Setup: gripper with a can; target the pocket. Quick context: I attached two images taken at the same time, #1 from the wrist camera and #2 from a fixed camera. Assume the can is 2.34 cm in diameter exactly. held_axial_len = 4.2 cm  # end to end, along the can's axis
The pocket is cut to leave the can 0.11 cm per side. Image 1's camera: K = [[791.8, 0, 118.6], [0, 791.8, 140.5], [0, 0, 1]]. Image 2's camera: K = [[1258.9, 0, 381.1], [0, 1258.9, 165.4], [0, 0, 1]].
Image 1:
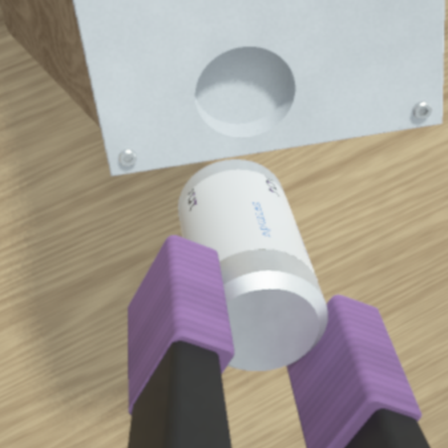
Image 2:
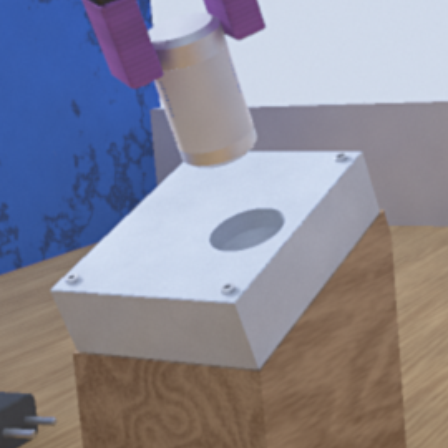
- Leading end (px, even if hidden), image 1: (229, 200)
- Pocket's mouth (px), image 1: (245, 93)
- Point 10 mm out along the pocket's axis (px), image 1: (251, 110)
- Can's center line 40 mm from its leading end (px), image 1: (262, 323)
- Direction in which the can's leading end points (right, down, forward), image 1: [-0.02, -0.49, 0.87]
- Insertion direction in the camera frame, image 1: [-0.01, -0.49, 0.87]
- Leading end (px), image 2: (221, 152)
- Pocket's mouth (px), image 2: (247, 229)
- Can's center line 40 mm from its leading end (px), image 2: (181, 32)
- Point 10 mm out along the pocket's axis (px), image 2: (238, 203)
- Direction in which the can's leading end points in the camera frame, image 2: [0.23, 0.86, 0.44]
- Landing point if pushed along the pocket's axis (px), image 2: (254, 246)
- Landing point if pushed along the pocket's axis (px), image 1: (212, 127)
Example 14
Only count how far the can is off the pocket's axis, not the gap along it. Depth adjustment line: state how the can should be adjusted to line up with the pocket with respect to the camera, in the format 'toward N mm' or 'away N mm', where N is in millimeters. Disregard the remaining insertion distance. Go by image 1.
toward 7.1 mm
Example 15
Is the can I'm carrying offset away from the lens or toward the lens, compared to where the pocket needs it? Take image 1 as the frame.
It's offset away from the lens.
